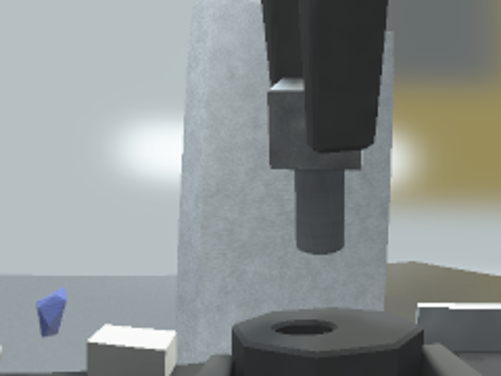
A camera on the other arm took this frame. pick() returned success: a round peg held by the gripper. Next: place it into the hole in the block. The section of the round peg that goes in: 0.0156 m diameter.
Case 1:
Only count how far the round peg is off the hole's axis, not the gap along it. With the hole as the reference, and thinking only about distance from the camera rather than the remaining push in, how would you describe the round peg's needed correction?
Closer to the camera

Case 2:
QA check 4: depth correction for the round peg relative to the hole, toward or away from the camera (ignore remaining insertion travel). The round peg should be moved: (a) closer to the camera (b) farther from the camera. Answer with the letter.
a

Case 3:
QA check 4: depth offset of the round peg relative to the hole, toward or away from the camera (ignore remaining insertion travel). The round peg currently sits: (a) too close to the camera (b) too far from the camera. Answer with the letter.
b

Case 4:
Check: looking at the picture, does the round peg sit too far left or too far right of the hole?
Too far right

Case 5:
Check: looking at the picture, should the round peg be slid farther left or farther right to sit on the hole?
Farther left

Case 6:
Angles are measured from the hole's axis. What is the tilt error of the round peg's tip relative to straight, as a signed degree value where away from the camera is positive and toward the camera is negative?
+18°

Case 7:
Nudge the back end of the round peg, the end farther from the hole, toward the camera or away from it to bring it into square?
Away from it
